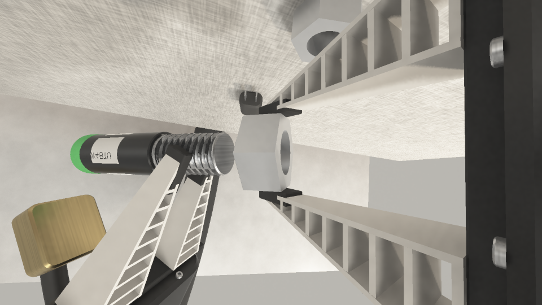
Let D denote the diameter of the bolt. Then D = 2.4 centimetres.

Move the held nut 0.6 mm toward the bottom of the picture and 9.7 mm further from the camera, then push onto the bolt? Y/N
No. That move goes the wrong way. Move the held nut 0.6 mm toward the bottom of the picture and 9.7 mm nearer to the camera. Then slide it straight on.
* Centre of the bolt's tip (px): (225, 153)
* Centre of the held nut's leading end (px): (250, 152)
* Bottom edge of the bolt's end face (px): (225, 174)
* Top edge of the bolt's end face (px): (225, 133)
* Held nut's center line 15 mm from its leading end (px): (276, 152)
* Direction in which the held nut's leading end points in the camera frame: [-0.96, 0.01, 0.29]
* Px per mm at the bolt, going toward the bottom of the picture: 1.9
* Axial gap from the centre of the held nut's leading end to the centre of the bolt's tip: 10.6 mm
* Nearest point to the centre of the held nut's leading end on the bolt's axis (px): (243, 153)
